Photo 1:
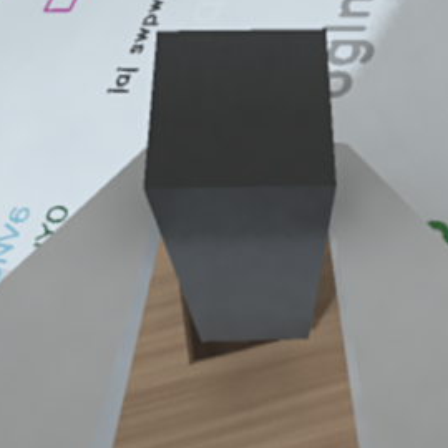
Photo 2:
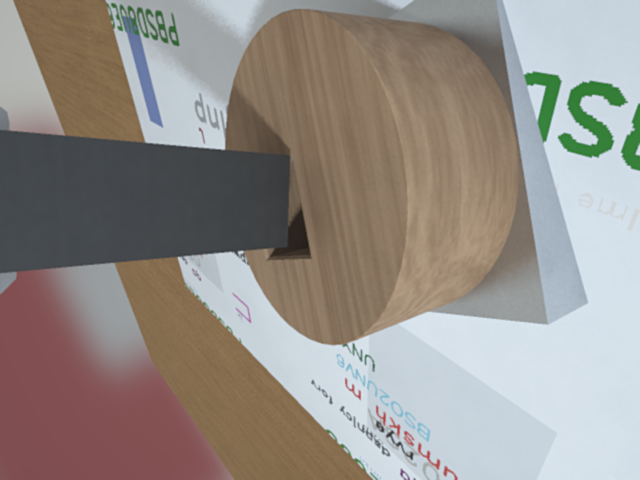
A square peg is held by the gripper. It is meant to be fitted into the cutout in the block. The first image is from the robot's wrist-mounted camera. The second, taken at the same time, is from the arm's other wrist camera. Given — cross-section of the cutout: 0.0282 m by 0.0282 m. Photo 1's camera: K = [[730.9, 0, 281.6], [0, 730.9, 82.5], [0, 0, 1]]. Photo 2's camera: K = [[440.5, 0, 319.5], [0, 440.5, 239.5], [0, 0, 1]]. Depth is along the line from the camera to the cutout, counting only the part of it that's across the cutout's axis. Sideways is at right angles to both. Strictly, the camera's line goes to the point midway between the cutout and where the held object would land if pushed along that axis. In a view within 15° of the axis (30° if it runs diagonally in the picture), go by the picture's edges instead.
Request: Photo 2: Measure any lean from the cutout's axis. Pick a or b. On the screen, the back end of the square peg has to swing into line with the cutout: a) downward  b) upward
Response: a

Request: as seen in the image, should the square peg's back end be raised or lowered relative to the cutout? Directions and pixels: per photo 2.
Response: it should be lowered.

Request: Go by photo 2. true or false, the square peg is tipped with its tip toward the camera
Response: false

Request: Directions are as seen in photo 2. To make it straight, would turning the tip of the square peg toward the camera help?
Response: Yes

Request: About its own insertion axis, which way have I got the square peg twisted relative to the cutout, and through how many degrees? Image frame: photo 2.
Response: Clockwise, through 12 degrees.

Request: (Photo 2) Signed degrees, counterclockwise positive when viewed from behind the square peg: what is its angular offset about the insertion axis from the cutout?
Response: -12

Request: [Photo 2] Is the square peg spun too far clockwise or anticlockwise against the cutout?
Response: clockwise

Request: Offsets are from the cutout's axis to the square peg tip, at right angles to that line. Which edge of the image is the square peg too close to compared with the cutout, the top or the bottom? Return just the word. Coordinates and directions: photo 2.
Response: top

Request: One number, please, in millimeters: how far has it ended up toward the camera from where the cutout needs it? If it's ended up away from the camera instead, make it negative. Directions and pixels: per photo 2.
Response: +2 mm

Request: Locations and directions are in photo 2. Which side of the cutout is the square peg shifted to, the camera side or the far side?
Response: The camera side, 2 mm.
